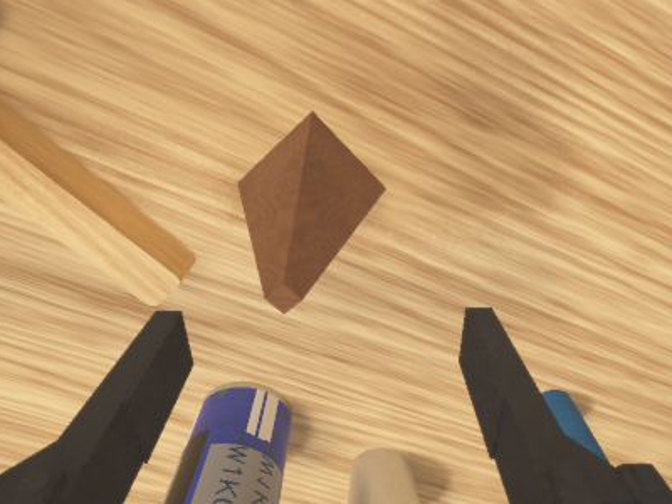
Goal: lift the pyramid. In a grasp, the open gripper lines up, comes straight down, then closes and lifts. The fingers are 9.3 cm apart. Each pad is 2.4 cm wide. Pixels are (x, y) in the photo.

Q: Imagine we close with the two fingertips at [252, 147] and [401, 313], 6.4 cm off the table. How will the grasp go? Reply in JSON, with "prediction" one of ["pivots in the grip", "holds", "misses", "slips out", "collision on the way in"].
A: {"prediction": "holds"}
